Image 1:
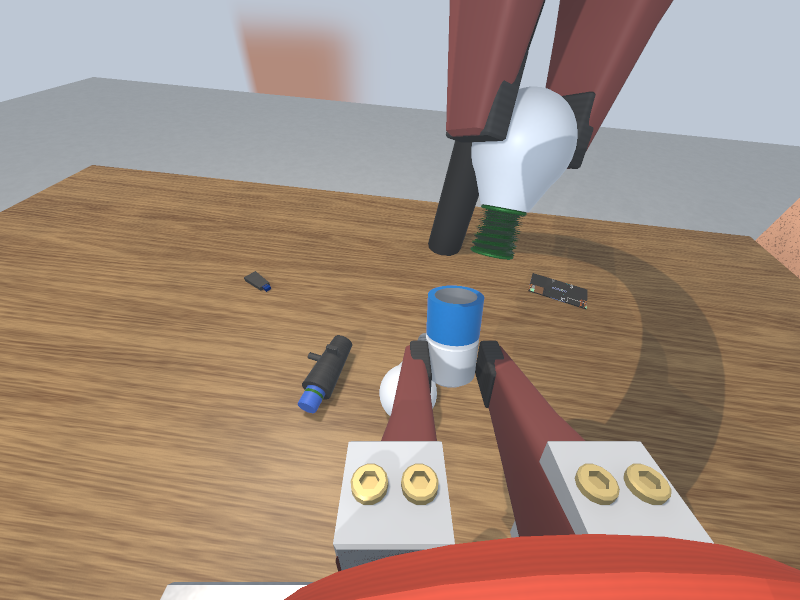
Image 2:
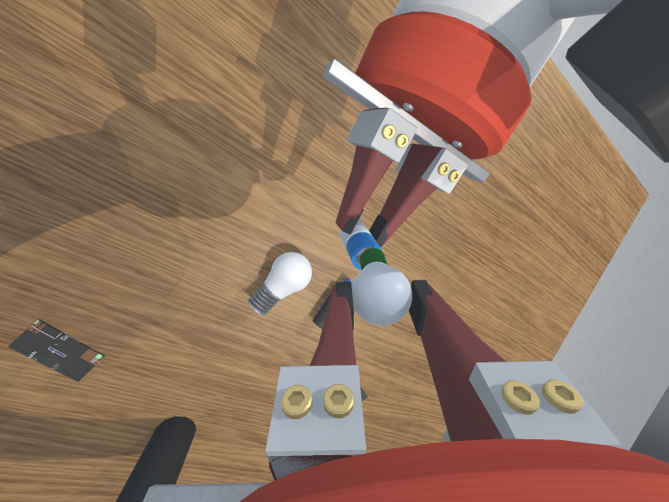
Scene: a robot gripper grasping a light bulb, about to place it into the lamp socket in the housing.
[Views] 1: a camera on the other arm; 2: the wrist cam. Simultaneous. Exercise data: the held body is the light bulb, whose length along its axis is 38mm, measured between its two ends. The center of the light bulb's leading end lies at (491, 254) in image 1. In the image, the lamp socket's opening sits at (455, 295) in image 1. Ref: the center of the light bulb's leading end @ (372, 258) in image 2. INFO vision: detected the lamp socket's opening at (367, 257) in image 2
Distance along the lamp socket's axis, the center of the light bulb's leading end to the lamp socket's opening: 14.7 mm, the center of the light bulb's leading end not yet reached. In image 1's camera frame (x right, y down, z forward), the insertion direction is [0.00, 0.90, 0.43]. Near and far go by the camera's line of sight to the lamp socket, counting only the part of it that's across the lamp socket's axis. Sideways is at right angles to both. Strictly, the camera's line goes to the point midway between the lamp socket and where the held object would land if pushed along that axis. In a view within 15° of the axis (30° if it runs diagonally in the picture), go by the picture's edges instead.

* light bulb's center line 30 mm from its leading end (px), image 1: (526, 128)
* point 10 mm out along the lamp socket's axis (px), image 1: (458, 264)
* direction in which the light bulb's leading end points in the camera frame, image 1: [-0.18, 0.92, 0.35]
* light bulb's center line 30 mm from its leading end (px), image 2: (382, 301)
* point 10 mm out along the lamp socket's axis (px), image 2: (373, 267)
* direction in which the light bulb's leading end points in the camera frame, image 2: [-0.01, -0.55, 0.83]
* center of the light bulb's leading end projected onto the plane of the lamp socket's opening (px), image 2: (363, 242)
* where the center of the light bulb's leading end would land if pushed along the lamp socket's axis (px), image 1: (484, 304)

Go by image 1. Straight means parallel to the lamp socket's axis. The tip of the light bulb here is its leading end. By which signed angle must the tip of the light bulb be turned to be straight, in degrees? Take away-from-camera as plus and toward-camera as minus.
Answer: +7.2°

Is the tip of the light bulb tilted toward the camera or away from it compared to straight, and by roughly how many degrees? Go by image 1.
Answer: Toward the camera, 7.2°

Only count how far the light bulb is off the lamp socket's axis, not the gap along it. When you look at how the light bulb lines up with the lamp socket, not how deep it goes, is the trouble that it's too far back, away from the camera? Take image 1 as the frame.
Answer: No

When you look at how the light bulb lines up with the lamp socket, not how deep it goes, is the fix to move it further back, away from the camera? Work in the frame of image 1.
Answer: Yes

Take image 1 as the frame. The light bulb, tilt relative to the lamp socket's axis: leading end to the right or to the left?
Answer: left

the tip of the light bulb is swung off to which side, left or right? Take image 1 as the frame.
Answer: left

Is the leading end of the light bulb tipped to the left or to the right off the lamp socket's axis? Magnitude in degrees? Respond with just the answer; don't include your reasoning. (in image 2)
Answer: right, 9.5°
